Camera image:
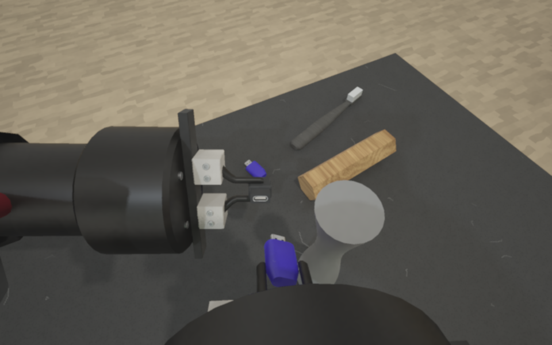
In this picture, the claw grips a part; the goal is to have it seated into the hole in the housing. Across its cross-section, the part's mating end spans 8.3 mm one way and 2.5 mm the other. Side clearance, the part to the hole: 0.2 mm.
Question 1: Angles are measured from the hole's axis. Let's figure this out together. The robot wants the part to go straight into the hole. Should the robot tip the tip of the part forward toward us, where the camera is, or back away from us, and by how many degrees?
Back away from us, 5 degrees.
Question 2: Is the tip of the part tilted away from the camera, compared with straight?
No
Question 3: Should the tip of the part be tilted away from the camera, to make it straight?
Yes
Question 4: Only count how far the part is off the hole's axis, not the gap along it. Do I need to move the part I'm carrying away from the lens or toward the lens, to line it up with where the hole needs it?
I need to move it toward the lens.
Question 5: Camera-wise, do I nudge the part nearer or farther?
nearer
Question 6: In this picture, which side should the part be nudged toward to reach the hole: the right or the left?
It should be nudged toward the left.
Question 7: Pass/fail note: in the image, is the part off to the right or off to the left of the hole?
Off to the right
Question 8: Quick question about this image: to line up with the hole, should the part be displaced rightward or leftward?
It should be displaced leftward.
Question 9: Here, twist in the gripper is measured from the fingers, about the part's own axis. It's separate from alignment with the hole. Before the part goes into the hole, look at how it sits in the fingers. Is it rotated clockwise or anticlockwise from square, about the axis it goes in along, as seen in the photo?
It's rotated clockwise from square.
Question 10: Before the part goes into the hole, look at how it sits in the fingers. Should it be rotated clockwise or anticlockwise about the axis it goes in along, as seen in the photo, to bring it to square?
It should be rotated anticlockwise.
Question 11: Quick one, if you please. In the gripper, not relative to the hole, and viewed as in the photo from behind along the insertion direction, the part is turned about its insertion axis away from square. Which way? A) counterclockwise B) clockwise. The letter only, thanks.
B
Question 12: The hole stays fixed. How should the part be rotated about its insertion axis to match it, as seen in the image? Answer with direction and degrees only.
counterclockwise 20 degrees
